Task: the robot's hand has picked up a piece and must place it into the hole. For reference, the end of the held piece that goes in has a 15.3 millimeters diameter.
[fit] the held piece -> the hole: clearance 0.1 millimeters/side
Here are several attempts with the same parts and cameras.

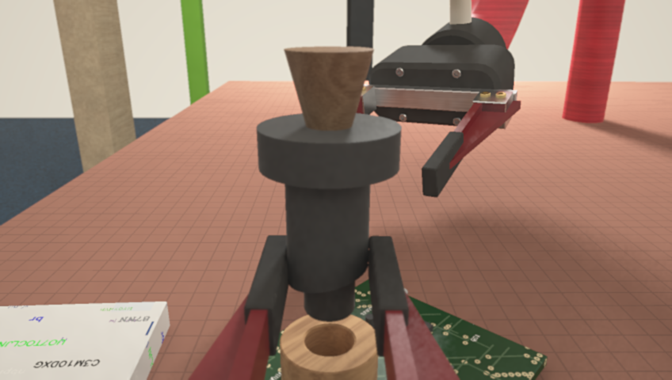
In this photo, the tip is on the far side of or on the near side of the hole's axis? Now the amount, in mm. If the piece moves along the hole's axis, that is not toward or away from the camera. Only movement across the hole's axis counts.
0 mm
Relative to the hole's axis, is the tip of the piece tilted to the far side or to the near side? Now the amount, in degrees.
0.0°
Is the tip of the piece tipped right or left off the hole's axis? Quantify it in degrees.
0.0°

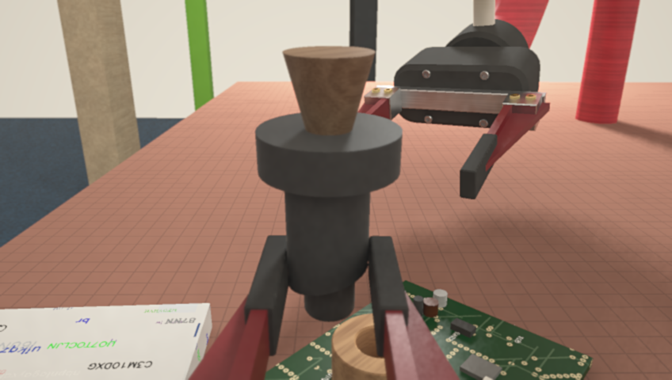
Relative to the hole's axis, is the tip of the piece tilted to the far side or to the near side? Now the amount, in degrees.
Far side, 3.4°
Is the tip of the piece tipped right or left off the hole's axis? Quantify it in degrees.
Left, 0.2°
